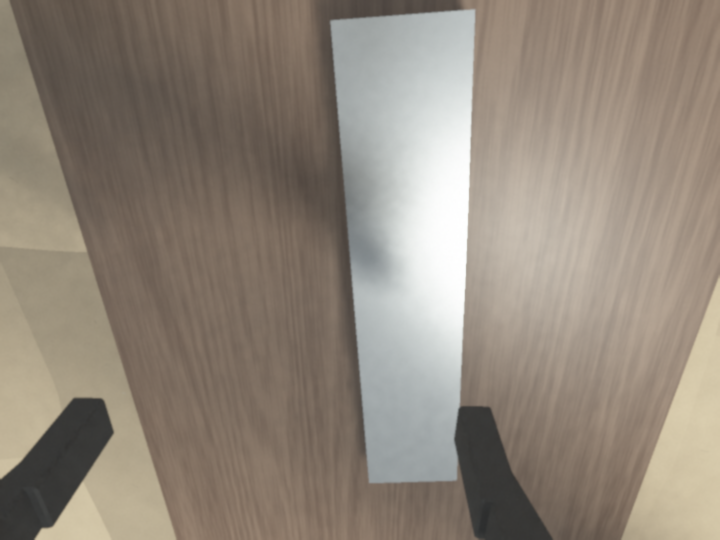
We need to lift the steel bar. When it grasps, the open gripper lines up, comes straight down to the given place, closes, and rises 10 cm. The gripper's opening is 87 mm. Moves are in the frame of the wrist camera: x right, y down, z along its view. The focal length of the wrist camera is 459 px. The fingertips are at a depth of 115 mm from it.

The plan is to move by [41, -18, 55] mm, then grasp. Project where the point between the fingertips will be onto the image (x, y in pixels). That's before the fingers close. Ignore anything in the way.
[417, 324]

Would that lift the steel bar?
Yes

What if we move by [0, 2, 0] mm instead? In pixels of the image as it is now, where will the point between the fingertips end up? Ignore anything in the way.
[282, 426]

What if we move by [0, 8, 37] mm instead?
[301, 407]

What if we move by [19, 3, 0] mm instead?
[359, 431]
